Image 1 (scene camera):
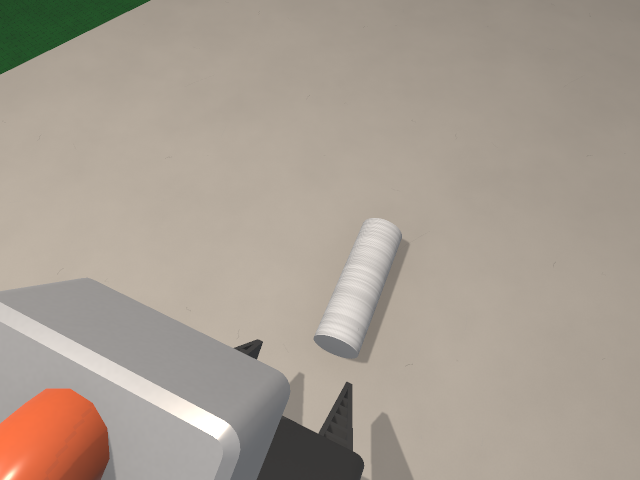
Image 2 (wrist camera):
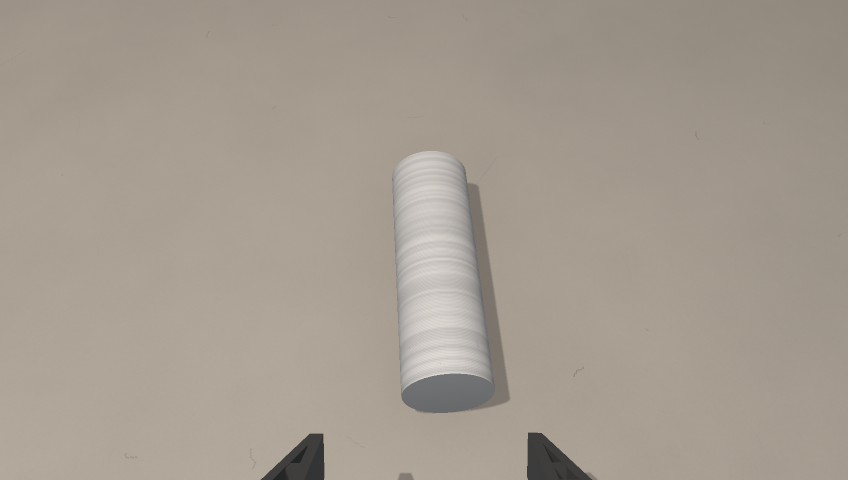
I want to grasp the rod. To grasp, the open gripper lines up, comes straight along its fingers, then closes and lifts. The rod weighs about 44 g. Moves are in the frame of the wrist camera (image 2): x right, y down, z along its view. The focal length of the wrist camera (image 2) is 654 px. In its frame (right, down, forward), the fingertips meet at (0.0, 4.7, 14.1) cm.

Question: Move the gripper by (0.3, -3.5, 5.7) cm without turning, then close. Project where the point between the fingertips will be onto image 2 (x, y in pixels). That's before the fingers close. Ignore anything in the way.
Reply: (434, 277)

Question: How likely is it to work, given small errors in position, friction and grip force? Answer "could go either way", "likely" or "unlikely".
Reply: could go either way

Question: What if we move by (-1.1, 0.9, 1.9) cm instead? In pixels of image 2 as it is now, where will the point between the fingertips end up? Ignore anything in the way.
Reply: (379, 468)

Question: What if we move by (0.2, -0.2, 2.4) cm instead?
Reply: (432, 417)

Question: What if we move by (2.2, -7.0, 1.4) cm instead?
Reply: (516, 143)
